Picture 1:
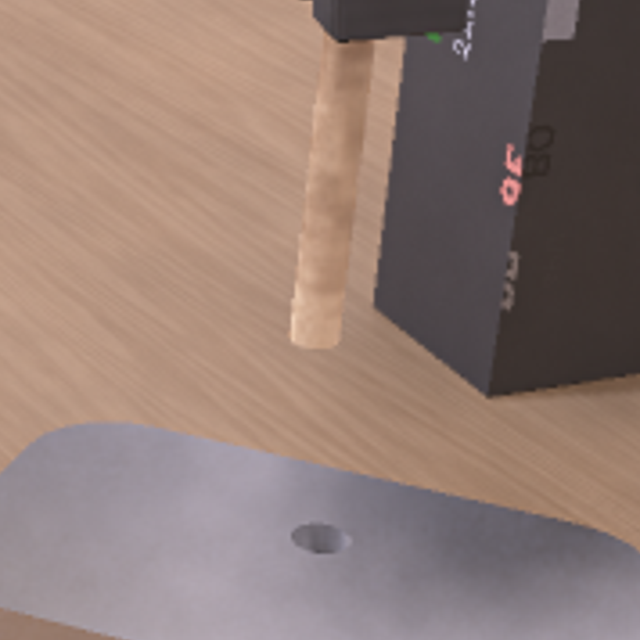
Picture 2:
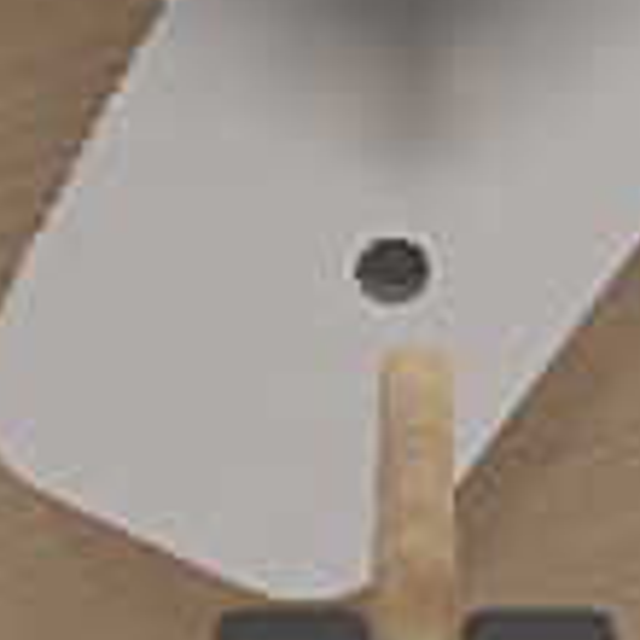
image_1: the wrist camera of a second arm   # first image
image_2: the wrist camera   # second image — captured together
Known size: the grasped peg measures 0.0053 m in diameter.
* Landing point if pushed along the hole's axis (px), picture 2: (413, 243)
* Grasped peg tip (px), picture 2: (414, 372)
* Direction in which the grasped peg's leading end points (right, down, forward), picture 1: [-0.07, 0.88, 0.47]
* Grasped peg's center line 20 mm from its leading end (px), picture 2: (414, 520)
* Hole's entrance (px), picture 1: (320, 538)
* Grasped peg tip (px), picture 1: (314, 338)
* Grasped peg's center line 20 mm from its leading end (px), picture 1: (334, 162)
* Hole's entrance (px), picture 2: (393, 271)
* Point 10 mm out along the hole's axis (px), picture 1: (329, 459)
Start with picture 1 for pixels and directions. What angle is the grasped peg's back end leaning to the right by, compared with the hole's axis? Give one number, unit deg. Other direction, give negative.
0
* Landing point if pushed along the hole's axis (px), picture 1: (293, 531)
